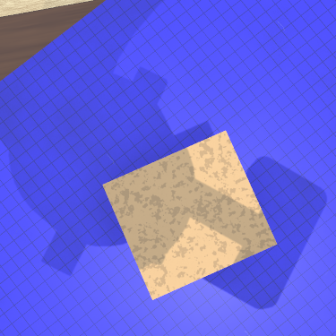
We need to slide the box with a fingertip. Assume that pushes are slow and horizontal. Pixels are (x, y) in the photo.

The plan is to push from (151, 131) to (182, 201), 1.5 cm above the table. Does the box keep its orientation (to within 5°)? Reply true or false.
true
